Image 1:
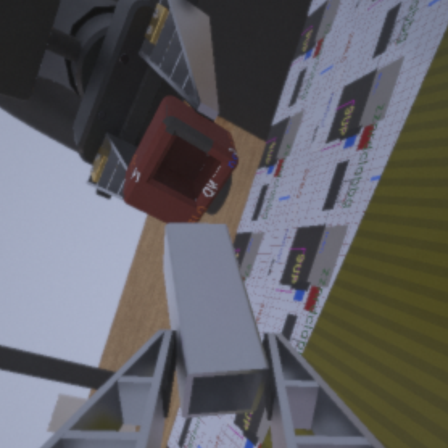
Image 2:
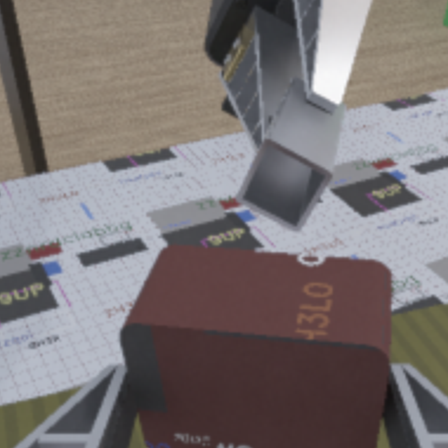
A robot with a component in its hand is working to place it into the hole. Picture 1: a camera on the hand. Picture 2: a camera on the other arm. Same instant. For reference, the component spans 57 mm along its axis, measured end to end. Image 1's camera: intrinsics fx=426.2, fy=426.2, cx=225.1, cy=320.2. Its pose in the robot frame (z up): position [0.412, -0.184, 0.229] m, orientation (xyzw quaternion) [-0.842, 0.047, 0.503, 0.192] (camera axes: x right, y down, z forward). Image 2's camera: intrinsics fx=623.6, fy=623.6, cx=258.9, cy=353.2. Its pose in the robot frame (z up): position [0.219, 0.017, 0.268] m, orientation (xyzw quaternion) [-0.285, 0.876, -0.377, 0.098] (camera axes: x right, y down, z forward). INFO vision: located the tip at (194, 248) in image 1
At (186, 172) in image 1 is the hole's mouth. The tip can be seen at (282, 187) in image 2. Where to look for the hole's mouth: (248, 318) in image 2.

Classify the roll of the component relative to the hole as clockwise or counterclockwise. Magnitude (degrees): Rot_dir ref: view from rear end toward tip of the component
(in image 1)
Counterclockwise, 26°
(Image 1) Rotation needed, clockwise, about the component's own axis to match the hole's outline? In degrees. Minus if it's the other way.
26
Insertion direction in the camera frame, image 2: [-0.17, 0.69, -0.71]
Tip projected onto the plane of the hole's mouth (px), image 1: (188, 171)
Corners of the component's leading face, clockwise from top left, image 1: (165, 223), (228, 223), (220, 270), (163, 271)
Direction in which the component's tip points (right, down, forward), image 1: [-0.18, -0.74, 0.65]
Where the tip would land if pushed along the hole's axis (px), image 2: (245, 318)
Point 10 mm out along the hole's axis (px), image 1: (187, 184)
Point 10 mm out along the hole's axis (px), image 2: (256, 288)
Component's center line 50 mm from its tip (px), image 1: (219, 372)
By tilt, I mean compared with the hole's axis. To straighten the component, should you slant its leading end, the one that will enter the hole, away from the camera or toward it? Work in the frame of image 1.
away
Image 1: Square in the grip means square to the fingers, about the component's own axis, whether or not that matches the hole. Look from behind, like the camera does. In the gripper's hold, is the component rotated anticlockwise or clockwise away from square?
It's rotated clockwise by 7 degrees.
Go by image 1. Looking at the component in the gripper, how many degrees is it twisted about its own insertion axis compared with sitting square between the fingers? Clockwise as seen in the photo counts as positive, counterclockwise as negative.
7°
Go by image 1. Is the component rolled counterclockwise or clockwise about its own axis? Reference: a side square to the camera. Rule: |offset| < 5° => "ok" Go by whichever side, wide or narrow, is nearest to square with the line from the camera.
Clockwise
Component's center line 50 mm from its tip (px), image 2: (304, 124)
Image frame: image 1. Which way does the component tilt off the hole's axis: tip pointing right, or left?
Left
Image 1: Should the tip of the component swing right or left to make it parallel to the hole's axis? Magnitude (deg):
Right, 4°
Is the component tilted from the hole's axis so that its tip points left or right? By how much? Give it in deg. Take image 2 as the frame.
Left, 1°
